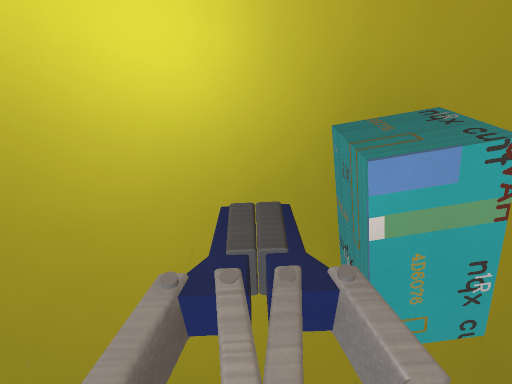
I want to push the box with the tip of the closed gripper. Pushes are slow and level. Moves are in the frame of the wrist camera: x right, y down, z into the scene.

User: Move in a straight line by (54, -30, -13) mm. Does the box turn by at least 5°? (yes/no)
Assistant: yes
